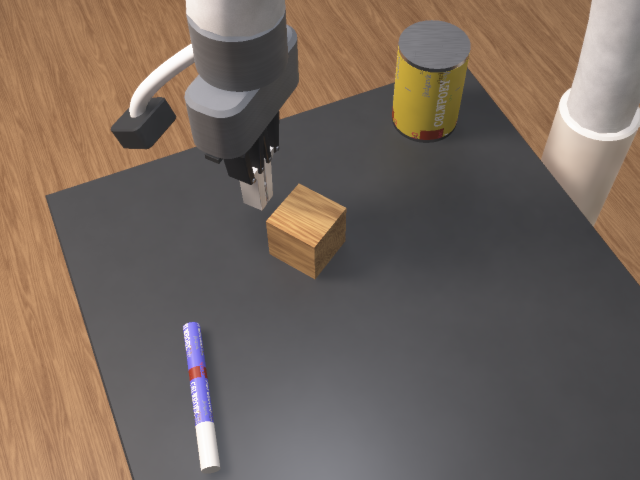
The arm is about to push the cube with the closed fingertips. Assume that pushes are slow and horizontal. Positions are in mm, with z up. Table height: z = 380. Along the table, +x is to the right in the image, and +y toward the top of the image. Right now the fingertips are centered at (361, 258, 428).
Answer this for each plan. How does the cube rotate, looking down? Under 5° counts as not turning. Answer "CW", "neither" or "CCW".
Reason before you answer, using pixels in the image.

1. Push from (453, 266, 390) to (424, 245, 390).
Center of mass: (307, 231)
Path: (350, 215) to (322, 232)
Looking along the push, its line passes 1 mm right of the center of mass.
That leaves almost no lever to turn it.
Answer: neither
